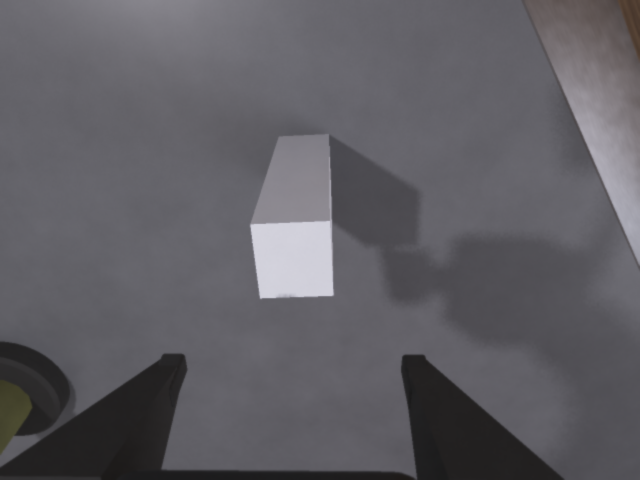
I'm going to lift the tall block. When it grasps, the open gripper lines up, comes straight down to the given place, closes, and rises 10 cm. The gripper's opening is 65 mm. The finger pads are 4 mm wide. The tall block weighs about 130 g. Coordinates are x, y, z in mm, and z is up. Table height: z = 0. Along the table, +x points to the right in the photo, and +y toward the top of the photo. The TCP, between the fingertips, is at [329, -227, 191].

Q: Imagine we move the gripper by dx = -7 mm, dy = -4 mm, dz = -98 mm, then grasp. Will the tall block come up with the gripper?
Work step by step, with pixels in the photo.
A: Open fingertips: [225, 230] and [359, 230]
Their height above the table: 93 mm
Way in: clear.
The fingers overlap it by 36 mm from their tips.
Width at the pads: 31 mm
Once gripped, the pads press on it head-on.
Weight: about 130 g
Center of mass: [300, 200], 4 mm horizontally from the middle of where it's gripped
The pads can hold that.
Answer: Yes
